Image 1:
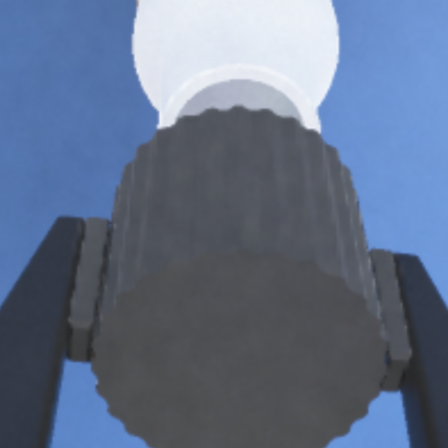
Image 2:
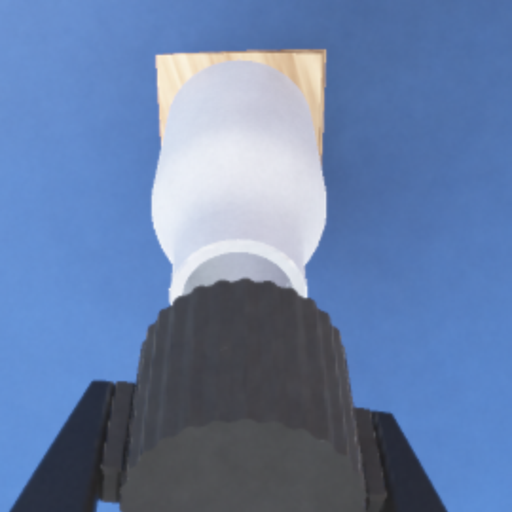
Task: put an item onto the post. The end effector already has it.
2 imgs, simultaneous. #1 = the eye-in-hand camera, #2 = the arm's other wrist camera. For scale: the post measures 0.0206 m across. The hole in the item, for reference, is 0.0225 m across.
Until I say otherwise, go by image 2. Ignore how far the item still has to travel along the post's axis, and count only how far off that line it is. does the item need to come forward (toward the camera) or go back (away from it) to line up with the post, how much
back, 0.6 mm
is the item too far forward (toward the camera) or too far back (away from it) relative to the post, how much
too far forward, 0.6 mm
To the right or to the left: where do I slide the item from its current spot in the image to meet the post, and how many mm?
To the left, 0.6 mm
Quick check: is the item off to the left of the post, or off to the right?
It's off to the right.
